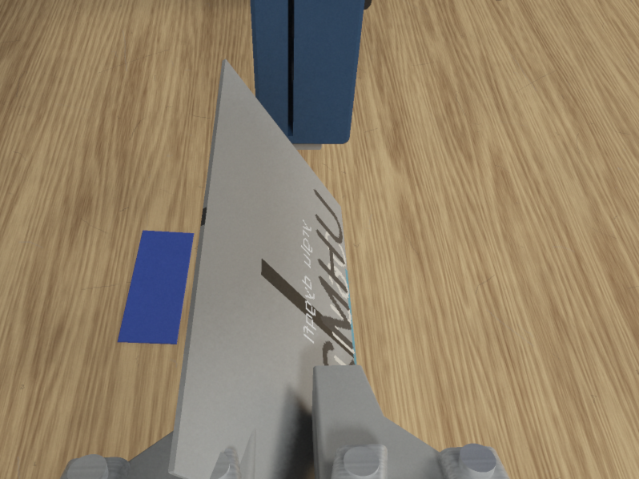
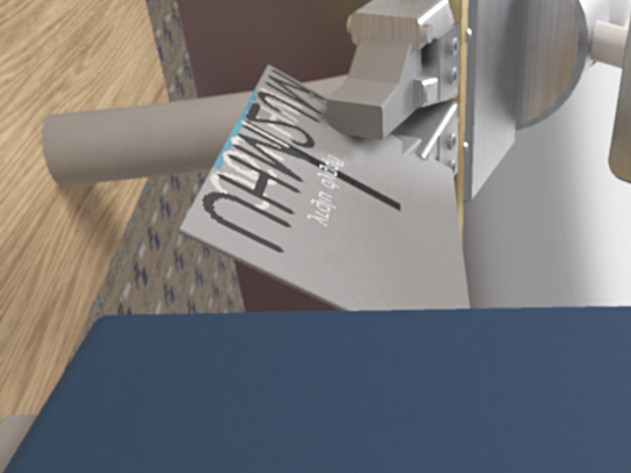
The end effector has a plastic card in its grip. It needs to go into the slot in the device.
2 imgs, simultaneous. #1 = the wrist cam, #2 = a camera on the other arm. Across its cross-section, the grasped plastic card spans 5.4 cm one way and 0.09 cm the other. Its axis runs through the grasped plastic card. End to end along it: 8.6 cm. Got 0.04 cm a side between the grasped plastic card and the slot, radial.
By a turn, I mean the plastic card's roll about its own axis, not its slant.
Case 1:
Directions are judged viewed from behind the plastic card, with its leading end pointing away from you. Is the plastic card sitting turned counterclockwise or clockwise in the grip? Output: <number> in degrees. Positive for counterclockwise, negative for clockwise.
32

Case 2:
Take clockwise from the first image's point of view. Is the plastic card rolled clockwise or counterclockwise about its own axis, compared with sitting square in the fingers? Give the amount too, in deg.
counterclockwise, 32°
